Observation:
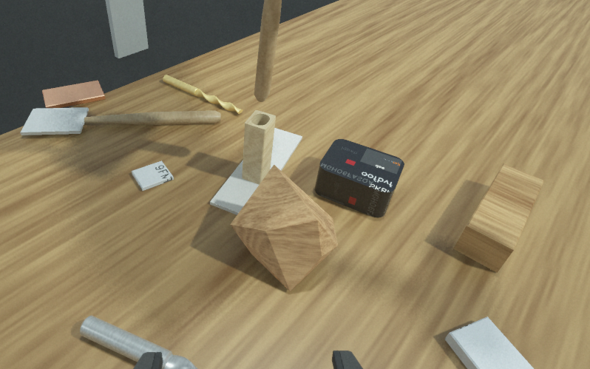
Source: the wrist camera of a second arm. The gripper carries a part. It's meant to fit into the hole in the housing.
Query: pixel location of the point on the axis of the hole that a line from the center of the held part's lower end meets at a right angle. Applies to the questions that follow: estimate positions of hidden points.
(261, 102)

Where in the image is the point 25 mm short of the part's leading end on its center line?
(265, 60)

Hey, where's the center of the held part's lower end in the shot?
(261, 98)

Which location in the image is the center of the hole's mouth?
(260, 119)

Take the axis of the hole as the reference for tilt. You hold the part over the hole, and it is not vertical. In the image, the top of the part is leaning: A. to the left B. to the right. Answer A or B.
B

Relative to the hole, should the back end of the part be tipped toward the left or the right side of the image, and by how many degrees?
Toward the left side, 2 degrees

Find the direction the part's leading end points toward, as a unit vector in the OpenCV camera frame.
[-0.06, 0.69, 0.72]

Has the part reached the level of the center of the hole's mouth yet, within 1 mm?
no

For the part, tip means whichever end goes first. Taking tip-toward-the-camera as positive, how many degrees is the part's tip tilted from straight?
-7 degrees

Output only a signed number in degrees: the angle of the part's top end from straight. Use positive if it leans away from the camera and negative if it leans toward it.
-7

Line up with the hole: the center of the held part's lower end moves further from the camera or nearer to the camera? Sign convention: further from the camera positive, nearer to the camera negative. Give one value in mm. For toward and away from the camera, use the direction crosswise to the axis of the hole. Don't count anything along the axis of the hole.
-4.3

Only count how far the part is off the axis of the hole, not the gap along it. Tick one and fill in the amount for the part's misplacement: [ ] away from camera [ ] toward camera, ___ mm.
Away from camera, 4.3 mm

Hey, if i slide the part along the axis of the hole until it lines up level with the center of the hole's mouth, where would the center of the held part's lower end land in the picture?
(260, 115)
